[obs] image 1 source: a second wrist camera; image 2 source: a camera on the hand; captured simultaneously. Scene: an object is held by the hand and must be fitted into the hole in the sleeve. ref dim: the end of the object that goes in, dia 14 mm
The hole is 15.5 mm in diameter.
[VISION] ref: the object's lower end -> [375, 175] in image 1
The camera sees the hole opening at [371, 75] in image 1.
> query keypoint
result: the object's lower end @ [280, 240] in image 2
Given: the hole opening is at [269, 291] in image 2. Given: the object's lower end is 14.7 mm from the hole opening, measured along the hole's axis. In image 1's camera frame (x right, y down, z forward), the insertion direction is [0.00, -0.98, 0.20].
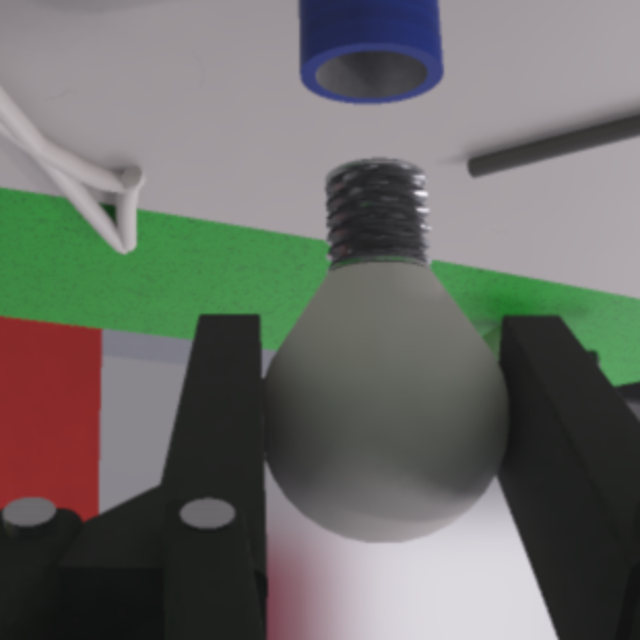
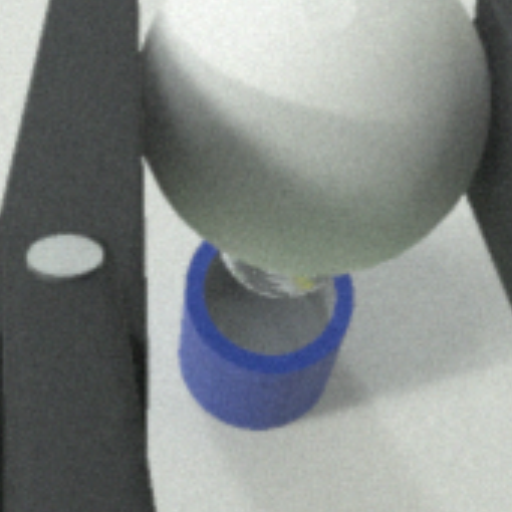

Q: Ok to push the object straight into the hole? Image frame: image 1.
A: Yes. It's lined up and straight, so push it straight in.
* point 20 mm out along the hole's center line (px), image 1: [376, 212]
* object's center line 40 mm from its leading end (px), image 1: [385, 476]
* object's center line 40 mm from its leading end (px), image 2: [318, 57]
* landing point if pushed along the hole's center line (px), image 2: [269, 289]
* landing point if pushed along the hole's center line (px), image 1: [371, 76]
